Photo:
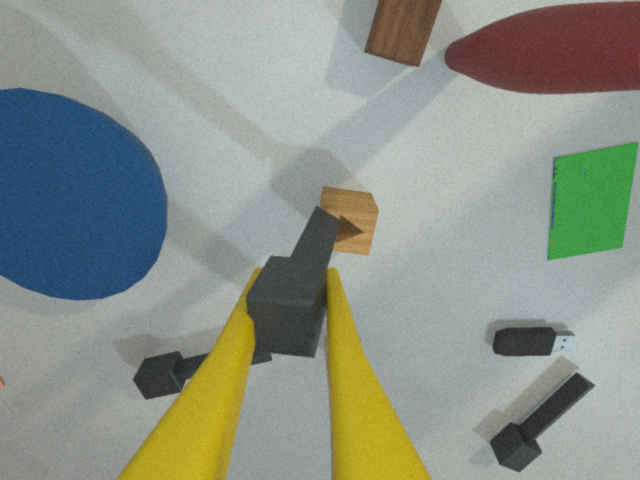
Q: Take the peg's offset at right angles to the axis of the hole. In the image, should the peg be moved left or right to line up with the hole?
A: Right
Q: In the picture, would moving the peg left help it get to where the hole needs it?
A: No
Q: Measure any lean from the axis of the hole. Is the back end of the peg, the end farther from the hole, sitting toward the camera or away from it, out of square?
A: Toward the camera
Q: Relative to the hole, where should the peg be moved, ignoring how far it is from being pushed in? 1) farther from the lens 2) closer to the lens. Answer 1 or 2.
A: 1
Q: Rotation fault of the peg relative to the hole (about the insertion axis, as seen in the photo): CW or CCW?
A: CCW
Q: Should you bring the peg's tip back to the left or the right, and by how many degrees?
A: The left, 8.8°
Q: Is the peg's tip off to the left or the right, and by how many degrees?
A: The right, 8.8°
